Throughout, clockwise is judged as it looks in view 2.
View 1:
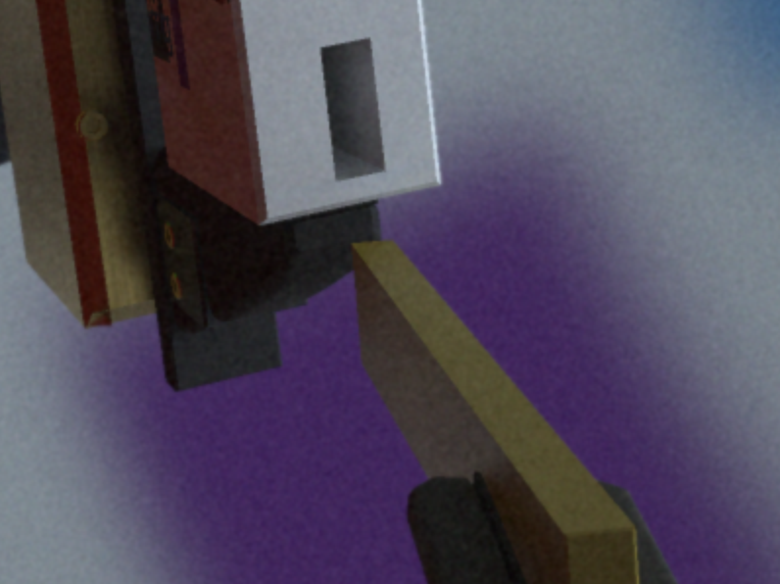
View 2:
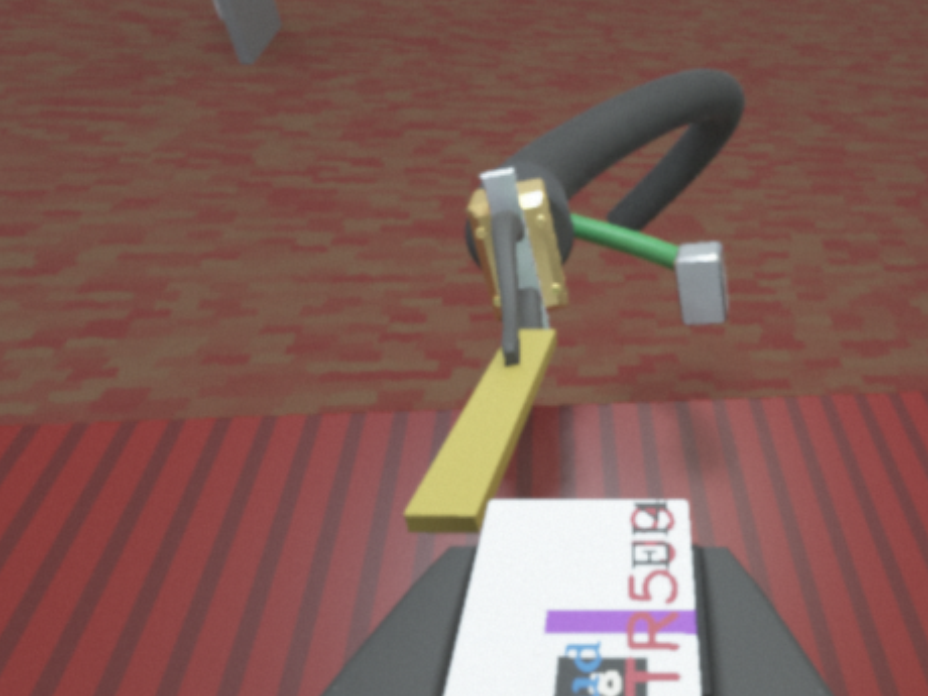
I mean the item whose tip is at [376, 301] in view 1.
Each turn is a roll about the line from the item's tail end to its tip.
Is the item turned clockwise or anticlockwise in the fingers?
Clockwise
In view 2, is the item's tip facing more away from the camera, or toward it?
Toward
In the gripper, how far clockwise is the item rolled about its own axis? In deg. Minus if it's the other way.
+6
